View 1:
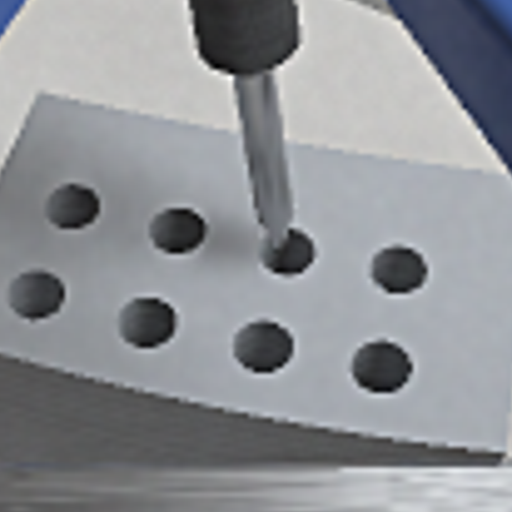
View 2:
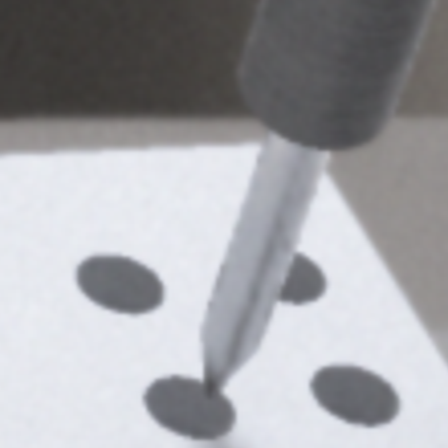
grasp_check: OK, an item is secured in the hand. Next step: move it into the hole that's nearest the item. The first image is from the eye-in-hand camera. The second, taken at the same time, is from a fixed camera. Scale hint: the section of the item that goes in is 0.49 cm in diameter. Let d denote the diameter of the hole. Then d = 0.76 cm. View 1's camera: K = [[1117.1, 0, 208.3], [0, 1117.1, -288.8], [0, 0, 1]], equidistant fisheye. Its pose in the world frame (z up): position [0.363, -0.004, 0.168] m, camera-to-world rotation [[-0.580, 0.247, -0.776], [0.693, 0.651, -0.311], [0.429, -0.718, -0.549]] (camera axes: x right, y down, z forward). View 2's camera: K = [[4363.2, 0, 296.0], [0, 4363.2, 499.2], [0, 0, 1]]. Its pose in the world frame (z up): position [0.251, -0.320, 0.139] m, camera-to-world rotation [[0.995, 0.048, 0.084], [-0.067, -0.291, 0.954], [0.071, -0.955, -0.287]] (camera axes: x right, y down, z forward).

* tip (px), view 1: [280, 248]
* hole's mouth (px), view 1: [287, 251]
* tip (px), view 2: [210, 394]
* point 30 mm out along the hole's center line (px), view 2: [295, 105]
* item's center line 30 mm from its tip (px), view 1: [254, 79]
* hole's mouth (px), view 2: [190, 407]
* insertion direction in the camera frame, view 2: [-0.27, 0.73, 0.63]
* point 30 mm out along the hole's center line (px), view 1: [299, 113]

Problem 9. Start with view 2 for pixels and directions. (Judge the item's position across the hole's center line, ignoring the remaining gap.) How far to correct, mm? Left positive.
1 mm

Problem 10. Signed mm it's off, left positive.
-1 mm

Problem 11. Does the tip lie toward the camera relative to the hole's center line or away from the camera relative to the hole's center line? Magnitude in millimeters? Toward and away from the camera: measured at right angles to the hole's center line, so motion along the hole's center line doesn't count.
0 mm

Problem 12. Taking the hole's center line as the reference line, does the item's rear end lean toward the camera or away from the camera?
toward
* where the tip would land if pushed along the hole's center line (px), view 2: [203, 412]
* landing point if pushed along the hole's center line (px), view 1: [280, 256]
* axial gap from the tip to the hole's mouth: 2 mm

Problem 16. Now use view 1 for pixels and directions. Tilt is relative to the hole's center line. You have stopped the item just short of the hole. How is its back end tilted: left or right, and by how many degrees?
Left, 9°
